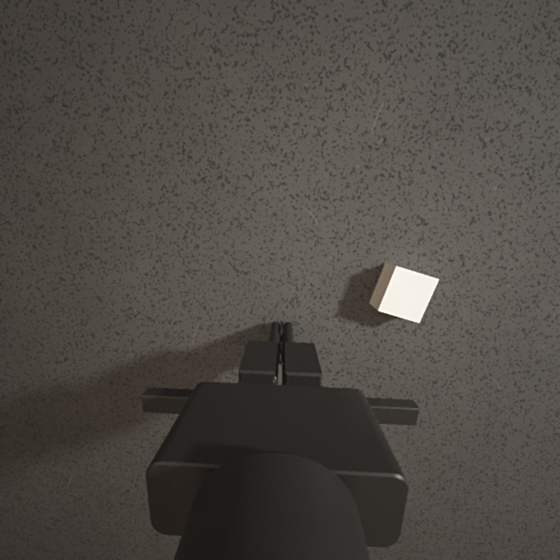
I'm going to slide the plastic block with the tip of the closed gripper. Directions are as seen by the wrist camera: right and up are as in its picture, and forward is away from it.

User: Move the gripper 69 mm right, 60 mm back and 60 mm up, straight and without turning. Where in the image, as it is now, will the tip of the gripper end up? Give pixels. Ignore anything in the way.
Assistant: [426, 240]

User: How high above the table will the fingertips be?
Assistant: 50 mm

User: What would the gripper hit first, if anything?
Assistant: Nothing

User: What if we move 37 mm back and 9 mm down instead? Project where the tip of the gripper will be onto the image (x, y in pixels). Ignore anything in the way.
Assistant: [282, 366]

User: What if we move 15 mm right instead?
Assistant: [301, 335]
